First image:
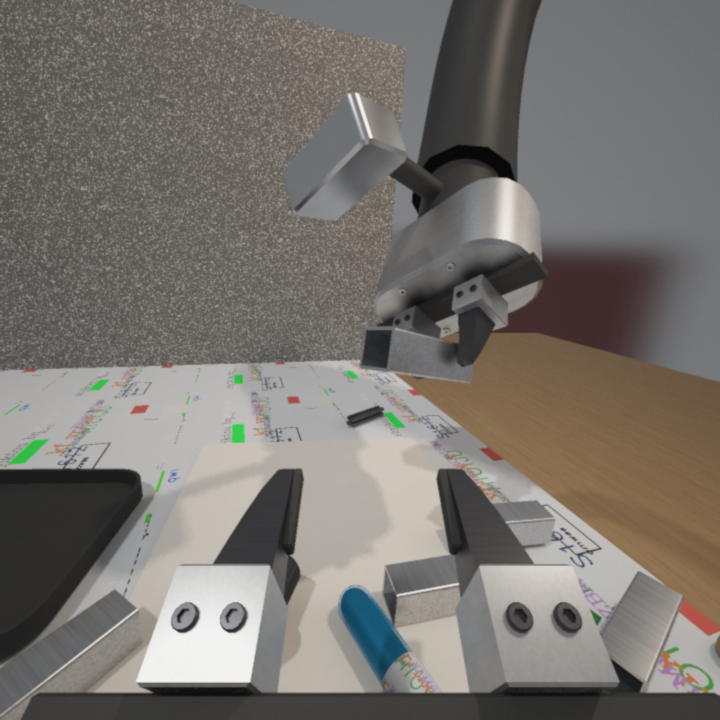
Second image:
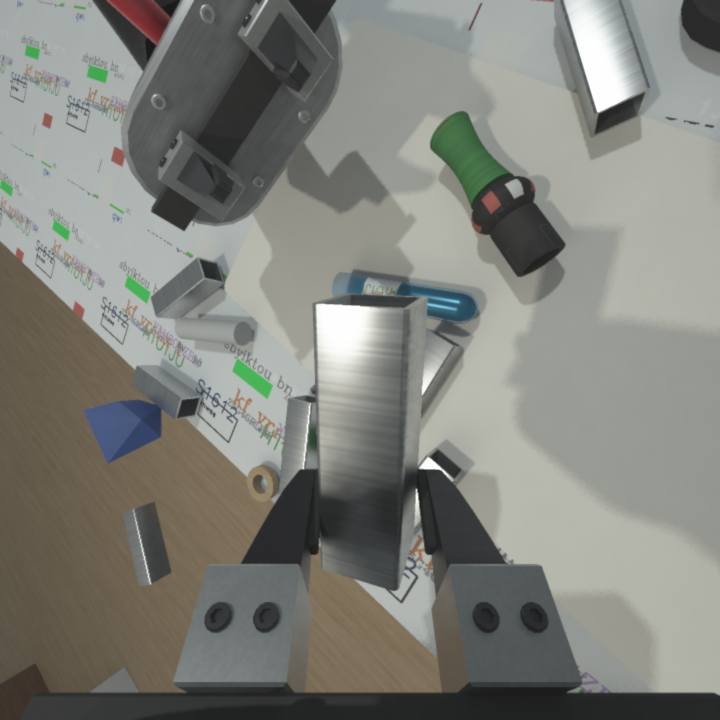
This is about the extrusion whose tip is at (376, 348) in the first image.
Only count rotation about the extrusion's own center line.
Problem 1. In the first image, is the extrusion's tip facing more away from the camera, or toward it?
toward
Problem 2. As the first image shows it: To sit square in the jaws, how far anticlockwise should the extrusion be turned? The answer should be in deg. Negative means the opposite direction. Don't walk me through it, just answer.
19
